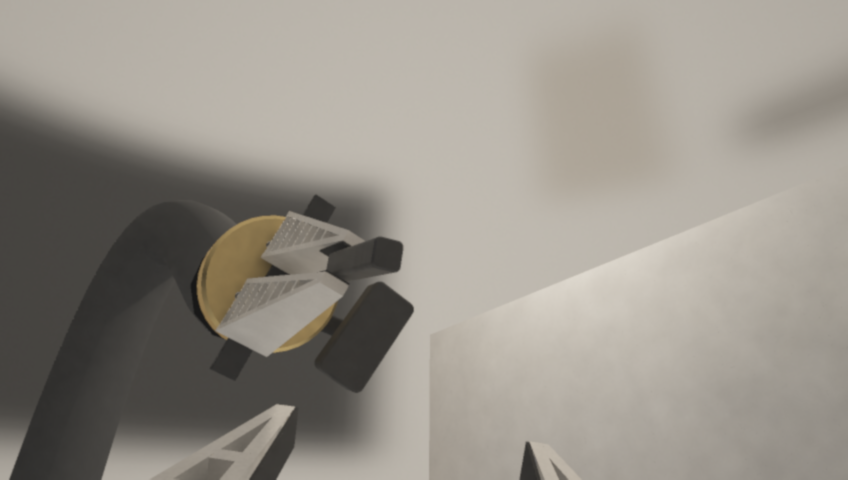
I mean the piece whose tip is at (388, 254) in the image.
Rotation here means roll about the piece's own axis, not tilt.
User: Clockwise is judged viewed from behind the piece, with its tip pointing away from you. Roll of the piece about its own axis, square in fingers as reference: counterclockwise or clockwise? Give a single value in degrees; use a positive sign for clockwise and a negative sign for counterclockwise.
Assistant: 19
